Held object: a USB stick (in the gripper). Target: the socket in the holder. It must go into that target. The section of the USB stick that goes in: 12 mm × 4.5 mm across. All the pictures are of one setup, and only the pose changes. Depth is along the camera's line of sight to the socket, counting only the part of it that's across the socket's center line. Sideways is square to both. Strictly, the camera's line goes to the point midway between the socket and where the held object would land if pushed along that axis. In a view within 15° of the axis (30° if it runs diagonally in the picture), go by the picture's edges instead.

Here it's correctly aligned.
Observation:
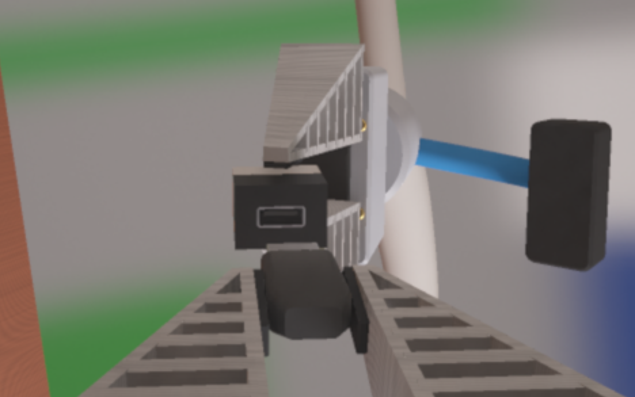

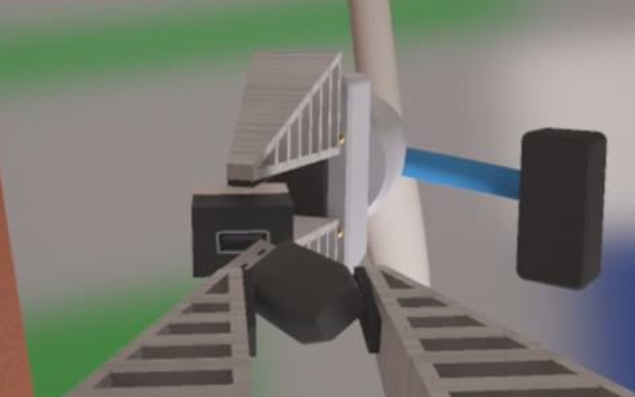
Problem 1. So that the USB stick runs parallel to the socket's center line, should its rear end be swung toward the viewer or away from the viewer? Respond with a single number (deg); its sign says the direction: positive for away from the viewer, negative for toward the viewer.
1
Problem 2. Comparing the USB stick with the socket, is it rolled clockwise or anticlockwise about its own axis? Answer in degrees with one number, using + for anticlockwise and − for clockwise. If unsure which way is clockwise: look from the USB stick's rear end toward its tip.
28
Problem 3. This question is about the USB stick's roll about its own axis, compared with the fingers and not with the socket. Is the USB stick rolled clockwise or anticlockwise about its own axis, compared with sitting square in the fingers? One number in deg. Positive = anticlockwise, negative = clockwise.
29
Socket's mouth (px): (243, 241)

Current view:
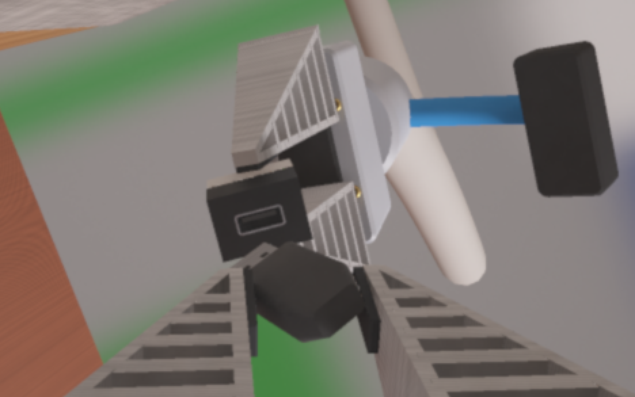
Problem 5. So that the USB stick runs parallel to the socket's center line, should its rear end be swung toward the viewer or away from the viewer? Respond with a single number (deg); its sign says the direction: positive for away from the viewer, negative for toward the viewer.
2
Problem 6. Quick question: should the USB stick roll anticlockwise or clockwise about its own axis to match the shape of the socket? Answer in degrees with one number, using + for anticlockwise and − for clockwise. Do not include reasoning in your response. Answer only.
-14
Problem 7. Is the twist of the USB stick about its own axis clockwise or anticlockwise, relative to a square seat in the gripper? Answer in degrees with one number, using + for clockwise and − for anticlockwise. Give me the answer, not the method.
-28
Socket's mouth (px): (260, 220)

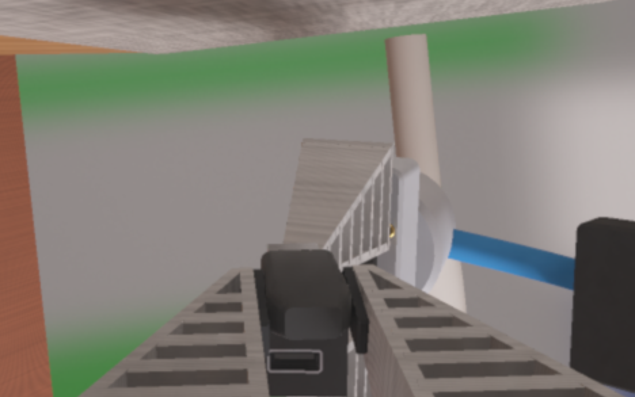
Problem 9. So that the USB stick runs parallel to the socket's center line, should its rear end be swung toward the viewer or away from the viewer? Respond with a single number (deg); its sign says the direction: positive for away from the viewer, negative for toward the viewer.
-3
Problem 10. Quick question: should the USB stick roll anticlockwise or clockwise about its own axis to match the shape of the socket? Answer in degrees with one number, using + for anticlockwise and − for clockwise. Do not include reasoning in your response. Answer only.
-1
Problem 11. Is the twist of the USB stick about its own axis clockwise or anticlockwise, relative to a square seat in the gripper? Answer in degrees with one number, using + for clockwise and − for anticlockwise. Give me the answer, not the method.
0
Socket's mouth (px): (294, 361)

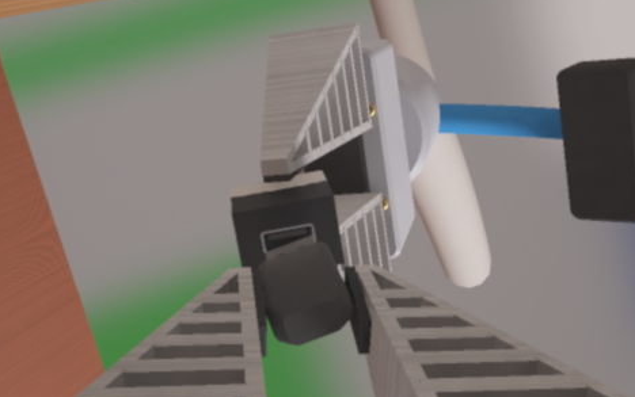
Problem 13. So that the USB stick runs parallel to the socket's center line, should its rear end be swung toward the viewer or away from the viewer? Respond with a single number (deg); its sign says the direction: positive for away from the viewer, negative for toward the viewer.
2
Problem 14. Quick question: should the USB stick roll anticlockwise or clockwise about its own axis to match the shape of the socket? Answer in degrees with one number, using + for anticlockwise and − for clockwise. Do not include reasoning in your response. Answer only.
-10
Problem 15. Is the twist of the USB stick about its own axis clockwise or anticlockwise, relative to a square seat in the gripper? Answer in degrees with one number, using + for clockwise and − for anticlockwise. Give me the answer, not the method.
-20
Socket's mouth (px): (288, 238)

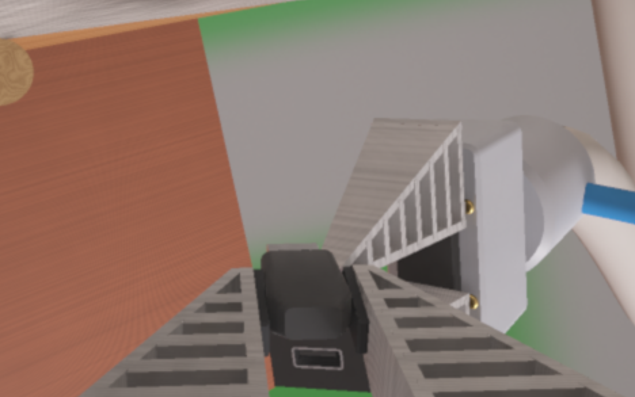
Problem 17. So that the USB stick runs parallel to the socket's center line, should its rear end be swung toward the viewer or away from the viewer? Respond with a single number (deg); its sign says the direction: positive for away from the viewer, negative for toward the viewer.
13
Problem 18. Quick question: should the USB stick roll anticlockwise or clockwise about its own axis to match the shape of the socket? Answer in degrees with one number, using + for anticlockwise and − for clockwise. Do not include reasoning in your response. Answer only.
7
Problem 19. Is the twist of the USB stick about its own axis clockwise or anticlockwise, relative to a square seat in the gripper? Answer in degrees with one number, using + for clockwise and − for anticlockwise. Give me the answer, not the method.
0
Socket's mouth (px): (317, 358)

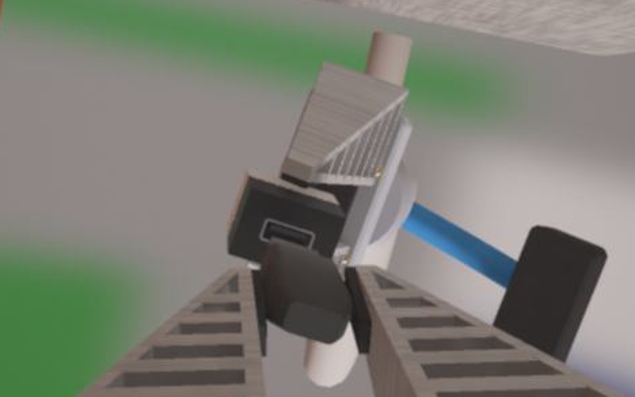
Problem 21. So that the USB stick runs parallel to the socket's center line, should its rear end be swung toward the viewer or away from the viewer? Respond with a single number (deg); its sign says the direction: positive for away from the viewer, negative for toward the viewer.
0
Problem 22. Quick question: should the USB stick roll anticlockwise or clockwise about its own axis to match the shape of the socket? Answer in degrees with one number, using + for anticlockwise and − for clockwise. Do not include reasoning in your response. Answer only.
0
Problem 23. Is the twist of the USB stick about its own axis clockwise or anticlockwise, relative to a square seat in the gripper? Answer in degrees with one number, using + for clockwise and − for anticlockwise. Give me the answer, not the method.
19
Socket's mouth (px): (287, 236)

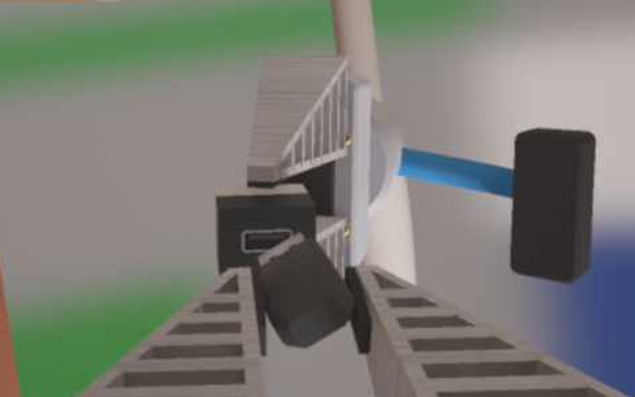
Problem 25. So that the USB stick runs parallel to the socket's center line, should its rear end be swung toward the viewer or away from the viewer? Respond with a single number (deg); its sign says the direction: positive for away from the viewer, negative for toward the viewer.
-1
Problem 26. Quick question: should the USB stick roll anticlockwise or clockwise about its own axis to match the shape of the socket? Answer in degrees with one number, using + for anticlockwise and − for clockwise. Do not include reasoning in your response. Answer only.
-29
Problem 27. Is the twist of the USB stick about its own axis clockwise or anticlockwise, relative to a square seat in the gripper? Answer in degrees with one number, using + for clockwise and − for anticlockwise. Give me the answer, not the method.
-29
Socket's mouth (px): (267, 240)
